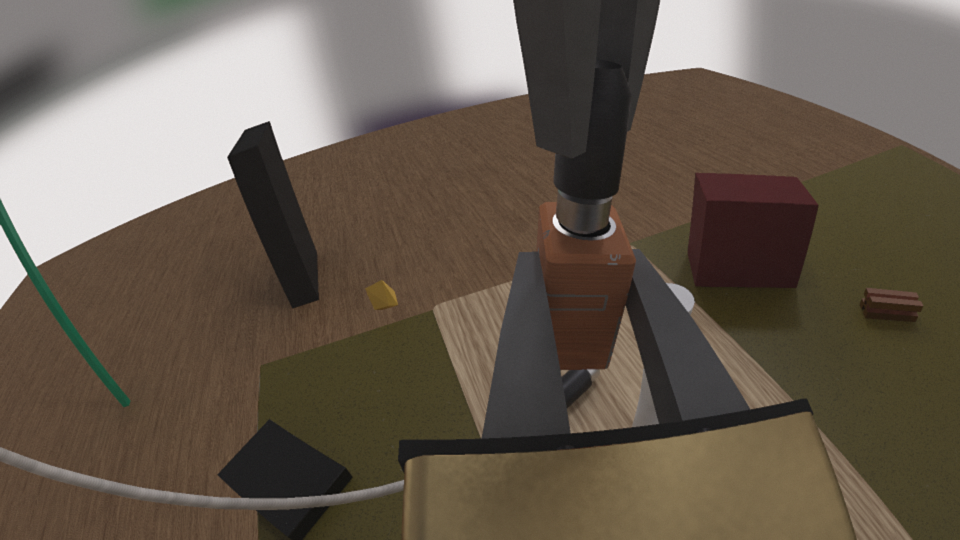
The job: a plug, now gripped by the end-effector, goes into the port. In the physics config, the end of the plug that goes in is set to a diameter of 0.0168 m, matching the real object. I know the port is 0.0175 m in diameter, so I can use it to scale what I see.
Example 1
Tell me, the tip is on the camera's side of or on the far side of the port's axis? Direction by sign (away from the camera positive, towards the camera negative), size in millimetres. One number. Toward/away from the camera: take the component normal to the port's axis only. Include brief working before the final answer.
Tip at (581, 223), port at (584, 222)
Gap along the axis ≈ 2.7 mm
Pushed straight in, it lands at (580, 230)
Its miss has a component of 8.5 px towards the camera
Scale that way ≈ 1.6 px/mm
Offset = 8.5 / 1.6 = 5.3 mm
Answer: -5.3
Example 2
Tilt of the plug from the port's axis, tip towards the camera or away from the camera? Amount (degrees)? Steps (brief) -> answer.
If it were straight, the plug would be seen about 59° from end-on
It's seen about 59° from end-on
Its back end leans 59 - 59 = 0°
Answer: 0°
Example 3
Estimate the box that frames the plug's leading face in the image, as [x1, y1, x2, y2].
[562, 214, 599, 233]
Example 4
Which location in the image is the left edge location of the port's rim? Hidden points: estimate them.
(558, 219)
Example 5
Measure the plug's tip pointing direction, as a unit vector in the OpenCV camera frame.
[0.01, 0.79, 0.61]
